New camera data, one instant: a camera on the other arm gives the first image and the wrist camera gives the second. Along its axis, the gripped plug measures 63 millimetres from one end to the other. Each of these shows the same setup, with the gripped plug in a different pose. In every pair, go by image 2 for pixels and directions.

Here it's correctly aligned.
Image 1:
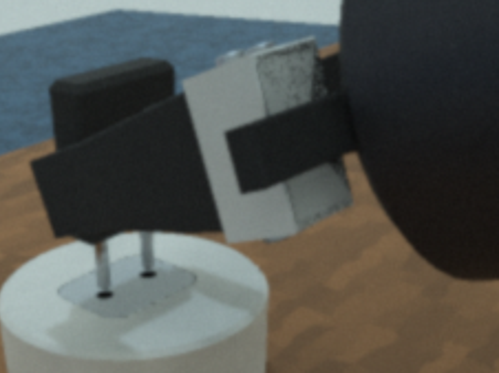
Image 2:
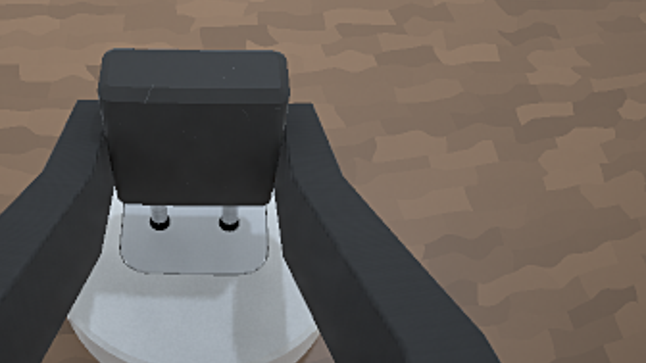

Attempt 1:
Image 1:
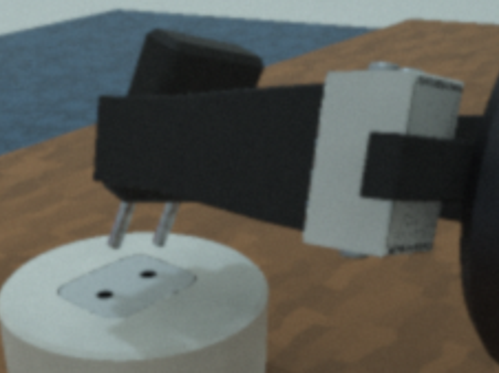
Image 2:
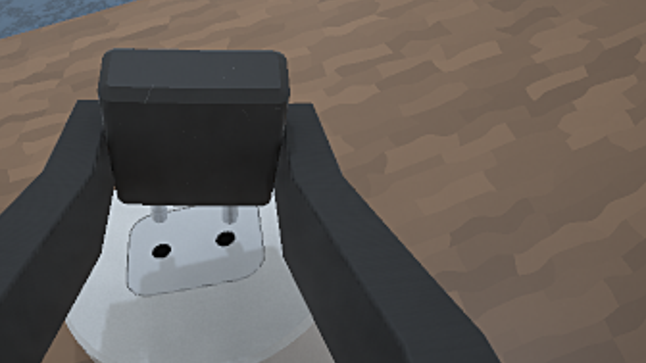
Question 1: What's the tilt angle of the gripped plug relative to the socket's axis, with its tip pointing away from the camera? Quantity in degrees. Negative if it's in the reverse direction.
+19.4

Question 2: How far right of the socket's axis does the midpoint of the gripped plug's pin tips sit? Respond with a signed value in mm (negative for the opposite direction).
+3.5

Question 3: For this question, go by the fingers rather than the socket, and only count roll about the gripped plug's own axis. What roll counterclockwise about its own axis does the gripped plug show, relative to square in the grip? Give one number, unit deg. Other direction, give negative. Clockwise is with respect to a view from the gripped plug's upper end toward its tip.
0.0
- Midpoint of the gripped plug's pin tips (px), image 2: (194, 217)

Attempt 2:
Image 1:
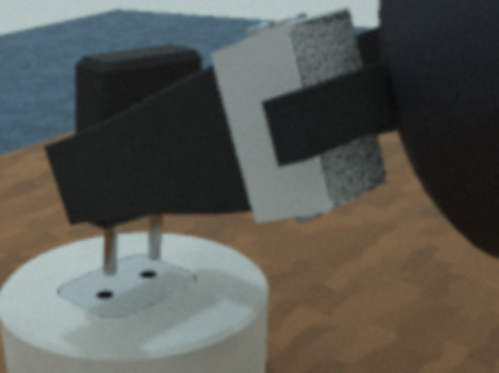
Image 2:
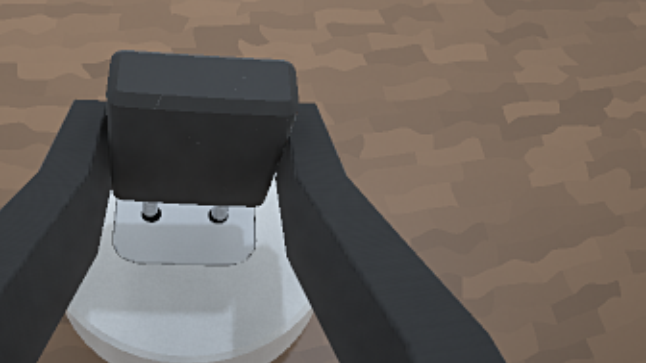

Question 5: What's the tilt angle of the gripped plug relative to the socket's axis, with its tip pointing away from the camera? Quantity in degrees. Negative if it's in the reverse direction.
+3.5

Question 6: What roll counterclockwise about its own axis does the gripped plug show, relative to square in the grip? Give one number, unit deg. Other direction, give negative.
-0.1
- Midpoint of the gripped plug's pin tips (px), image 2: (184, 211)
